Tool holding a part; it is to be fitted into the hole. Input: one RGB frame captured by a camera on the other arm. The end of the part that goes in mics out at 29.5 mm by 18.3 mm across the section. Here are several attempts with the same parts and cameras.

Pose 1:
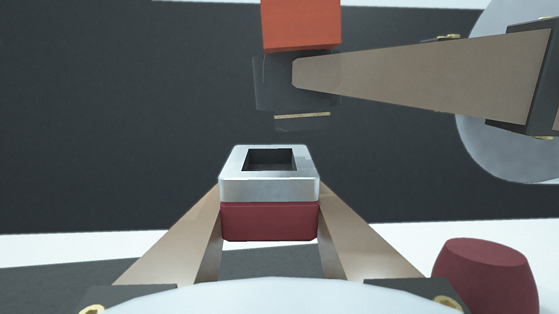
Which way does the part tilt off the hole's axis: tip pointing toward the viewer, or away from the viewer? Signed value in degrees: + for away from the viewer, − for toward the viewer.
-2

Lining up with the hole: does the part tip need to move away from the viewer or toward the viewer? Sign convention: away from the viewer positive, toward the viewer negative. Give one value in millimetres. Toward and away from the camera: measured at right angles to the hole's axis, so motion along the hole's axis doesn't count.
-3.0

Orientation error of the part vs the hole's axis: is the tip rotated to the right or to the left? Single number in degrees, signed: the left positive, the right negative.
-4
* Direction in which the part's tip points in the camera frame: [0.07, 0.97, 0.24]

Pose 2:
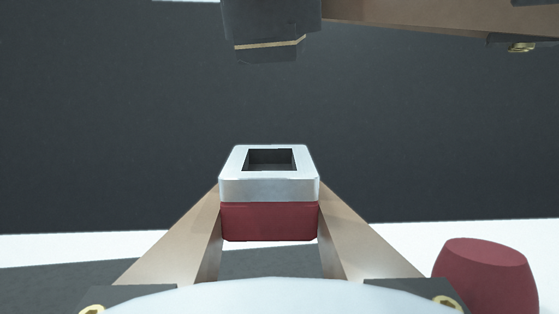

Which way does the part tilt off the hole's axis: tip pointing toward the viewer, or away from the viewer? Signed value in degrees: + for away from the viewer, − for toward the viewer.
9

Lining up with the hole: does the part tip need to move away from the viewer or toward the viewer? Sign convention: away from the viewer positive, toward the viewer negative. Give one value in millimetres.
2.7

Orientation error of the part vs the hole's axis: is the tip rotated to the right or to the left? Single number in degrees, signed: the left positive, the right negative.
-5
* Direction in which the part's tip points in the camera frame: [0.09, 0.90, 0.42]

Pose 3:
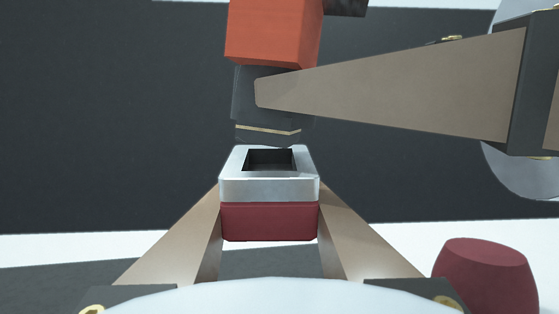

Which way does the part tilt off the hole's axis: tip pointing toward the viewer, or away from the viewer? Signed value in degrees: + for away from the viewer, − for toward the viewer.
-7

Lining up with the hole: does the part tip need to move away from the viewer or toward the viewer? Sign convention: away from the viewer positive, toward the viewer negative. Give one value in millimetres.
0.0

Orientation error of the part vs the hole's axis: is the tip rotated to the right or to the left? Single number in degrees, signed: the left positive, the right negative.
7
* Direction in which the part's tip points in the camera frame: [-0.12, 0.98, 0.15]

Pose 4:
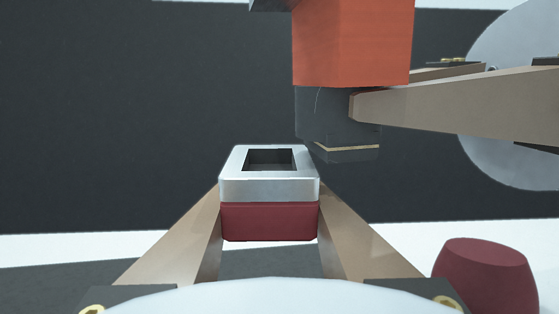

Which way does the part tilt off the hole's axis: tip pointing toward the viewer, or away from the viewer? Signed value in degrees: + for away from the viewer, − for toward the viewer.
-1

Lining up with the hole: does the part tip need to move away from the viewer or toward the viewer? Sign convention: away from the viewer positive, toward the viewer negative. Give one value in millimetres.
-3.3

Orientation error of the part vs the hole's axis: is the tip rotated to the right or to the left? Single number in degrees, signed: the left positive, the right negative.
-2
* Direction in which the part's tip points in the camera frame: [0.03, 0.97, 0.26]
